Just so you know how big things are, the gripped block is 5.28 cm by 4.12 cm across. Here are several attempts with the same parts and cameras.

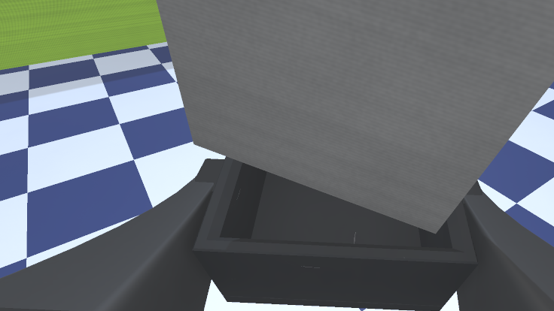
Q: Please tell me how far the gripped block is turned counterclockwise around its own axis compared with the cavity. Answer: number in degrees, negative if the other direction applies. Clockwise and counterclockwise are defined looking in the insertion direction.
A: -17

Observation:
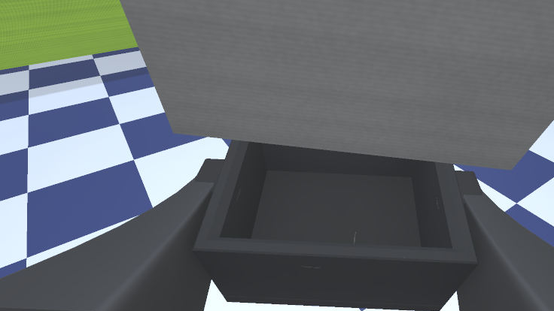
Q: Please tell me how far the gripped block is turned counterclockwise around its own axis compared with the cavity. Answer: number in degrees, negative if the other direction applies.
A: 0
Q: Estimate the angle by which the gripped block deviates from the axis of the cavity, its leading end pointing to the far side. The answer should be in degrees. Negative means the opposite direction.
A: 2

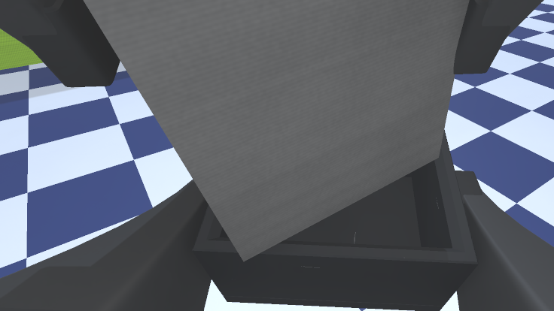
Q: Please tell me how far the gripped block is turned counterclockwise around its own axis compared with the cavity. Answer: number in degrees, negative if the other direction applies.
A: 33
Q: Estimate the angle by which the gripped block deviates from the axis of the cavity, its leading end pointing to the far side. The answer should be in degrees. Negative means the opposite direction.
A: -3

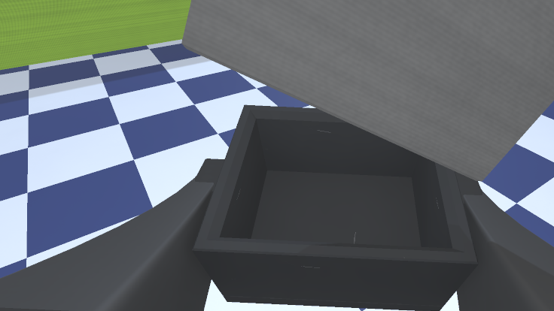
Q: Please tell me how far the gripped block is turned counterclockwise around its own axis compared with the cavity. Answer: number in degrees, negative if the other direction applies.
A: 2
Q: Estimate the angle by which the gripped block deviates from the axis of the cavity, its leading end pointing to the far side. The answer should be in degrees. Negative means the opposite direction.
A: -19
